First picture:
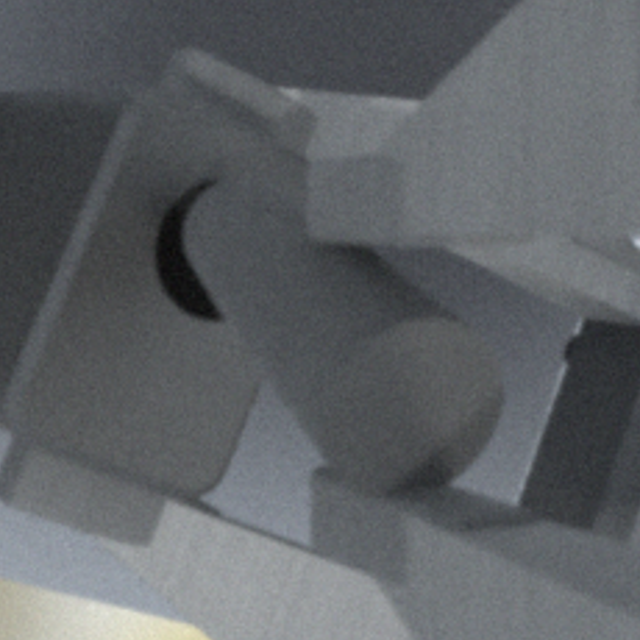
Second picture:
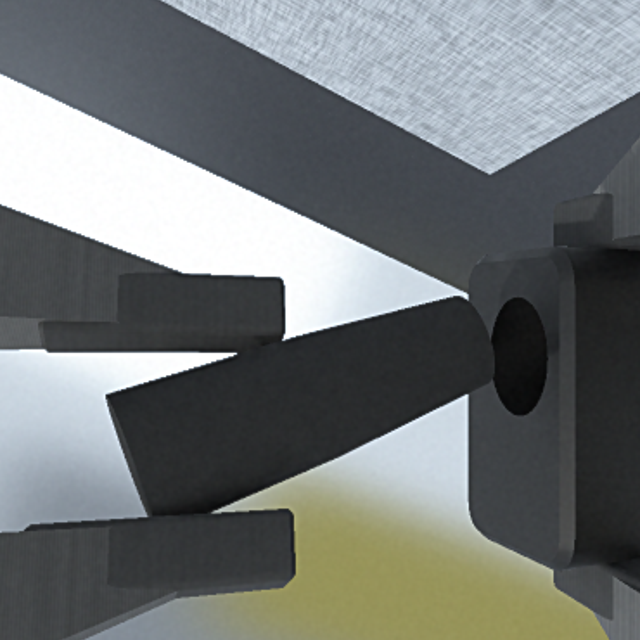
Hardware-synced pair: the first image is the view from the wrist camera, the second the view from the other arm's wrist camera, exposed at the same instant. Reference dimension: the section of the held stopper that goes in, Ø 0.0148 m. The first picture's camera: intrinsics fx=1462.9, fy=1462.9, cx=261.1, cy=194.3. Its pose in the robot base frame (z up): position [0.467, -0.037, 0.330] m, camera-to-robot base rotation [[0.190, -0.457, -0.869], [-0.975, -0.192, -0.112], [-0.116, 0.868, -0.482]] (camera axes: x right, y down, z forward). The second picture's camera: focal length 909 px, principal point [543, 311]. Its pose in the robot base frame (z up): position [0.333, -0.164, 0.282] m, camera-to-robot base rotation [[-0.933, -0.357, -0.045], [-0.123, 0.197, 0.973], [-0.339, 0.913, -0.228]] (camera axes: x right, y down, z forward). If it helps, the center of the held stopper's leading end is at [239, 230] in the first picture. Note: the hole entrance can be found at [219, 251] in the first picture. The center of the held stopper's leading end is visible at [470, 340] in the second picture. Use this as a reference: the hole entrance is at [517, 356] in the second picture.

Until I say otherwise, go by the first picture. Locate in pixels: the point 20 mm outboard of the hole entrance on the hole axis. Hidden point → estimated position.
[318, 269]
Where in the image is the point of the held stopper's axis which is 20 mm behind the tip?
[313, 307]
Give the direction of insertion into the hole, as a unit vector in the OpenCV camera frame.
[-0.49, -0.05, 0.87]
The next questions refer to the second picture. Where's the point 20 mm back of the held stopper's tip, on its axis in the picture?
[319, 395]
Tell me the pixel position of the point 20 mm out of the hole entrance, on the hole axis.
[365, 360]
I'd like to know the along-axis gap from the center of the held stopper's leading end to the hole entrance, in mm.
5.8
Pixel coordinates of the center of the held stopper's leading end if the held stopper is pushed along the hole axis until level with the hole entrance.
[510, 339]
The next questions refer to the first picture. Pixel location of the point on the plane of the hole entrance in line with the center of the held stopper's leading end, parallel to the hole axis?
[213, 226]
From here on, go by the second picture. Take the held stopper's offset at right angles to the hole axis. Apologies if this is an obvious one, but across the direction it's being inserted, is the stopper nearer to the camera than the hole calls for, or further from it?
further
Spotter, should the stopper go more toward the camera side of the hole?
Yes
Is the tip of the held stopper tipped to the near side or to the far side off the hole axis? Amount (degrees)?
2 deg to the near side
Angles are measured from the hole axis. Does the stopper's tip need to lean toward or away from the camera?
It needs to lean away from the camera.
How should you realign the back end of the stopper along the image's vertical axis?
Tilt it up
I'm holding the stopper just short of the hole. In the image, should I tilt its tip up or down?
Down
